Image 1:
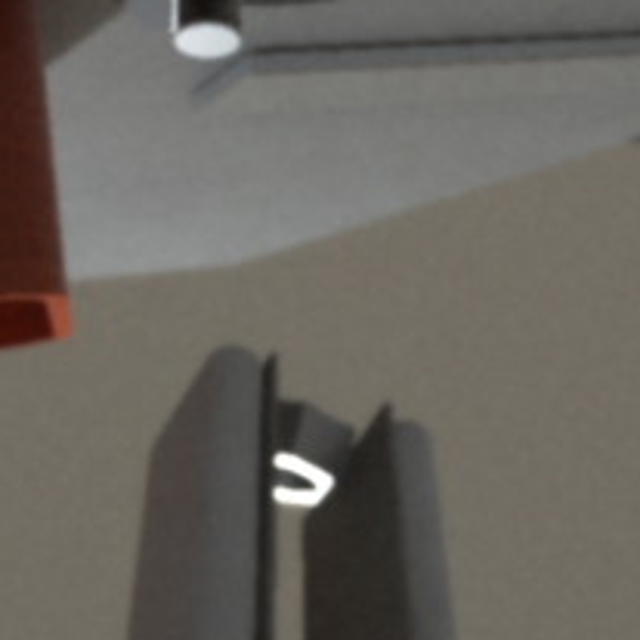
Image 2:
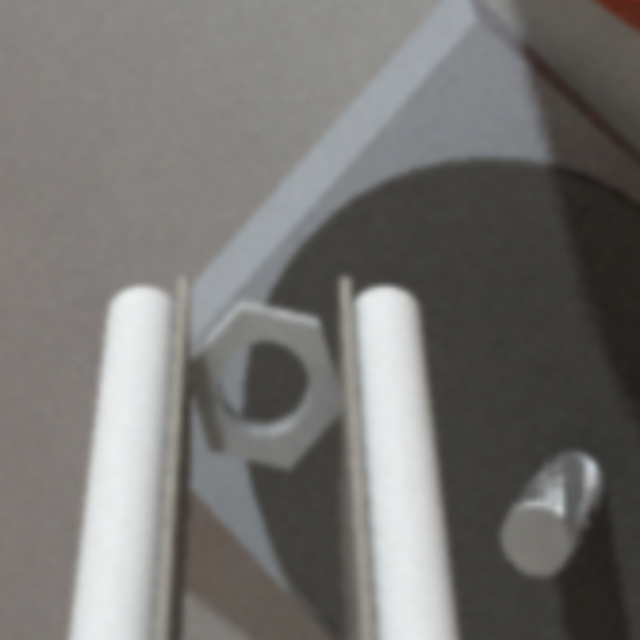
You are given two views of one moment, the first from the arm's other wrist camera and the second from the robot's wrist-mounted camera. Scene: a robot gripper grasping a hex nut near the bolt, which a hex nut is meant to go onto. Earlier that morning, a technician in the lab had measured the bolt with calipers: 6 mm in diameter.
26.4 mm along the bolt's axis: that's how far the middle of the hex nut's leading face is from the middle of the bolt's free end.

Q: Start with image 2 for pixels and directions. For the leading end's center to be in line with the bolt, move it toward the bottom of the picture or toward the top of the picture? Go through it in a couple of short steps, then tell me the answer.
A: Leading end at (264, 377), bolt at (536, 539)
Gap along the axis ≈ 26.4 mm
Pushed straight on, it lands at (356, 329)
Its miss has a component of 200.2 px toward the top of the picture
Scale that way ≈ 12.55 px/mm
Offset = 200.2 / 12.55 = 16.0 mm
So: down
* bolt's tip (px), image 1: (207, 41)
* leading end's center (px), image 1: (298, 422)
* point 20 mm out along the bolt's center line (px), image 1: (204, 268)
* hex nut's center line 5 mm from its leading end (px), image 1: (284, 477)
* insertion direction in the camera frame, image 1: [-0.02, -0.86, 0.51]
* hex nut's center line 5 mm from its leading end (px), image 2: (265, 388)
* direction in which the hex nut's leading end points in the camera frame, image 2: [0.00, 0.15, 0.99]
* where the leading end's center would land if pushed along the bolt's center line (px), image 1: (293, 145)
